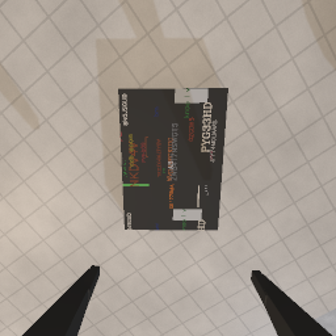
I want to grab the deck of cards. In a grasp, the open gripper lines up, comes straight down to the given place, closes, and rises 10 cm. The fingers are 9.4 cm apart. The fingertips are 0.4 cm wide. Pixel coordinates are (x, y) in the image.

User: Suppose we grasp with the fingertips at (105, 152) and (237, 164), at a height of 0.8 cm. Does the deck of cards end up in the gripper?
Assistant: Yes
